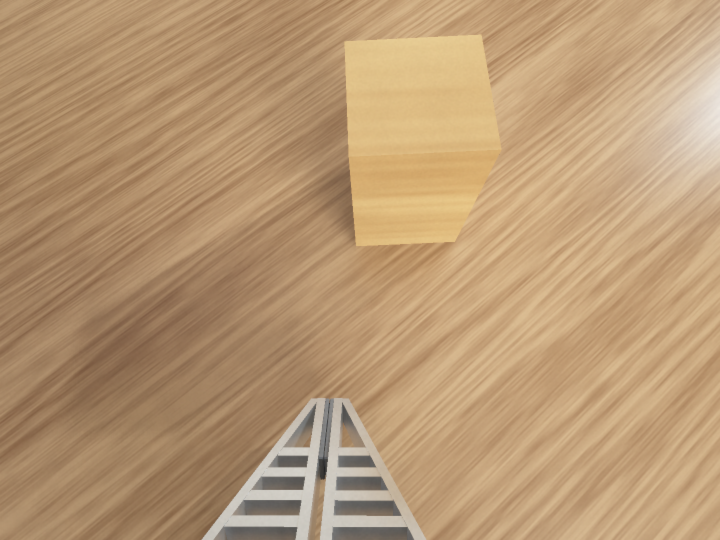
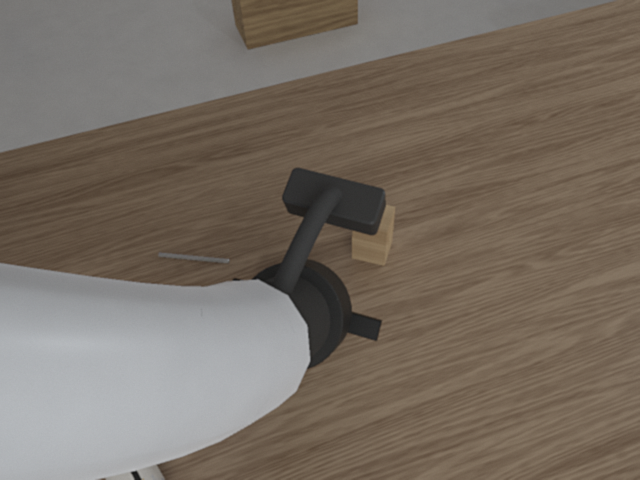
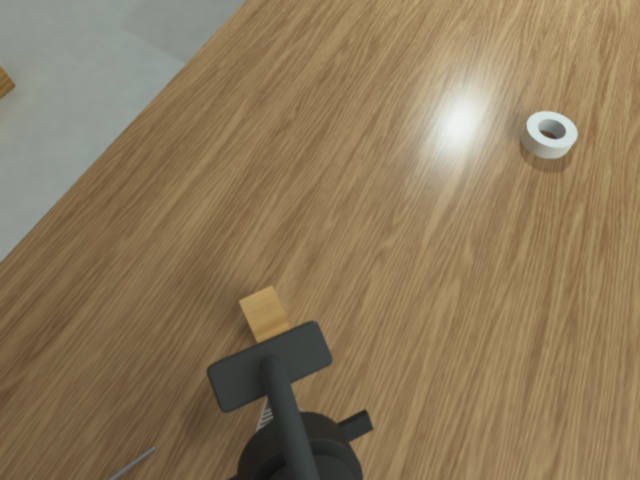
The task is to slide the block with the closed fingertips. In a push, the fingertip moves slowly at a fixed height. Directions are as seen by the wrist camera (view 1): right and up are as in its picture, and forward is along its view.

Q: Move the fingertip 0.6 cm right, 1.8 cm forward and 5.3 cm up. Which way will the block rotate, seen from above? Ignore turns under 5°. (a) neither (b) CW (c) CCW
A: b

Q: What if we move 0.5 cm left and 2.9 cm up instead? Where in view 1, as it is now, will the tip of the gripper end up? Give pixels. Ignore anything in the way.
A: (311, 296)
